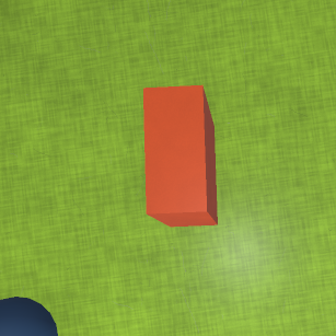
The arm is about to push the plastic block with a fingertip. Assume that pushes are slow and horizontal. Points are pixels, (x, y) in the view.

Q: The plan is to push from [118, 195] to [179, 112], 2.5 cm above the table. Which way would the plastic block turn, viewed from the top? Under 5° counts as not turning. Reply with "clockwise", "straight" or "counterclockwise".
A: clockwise
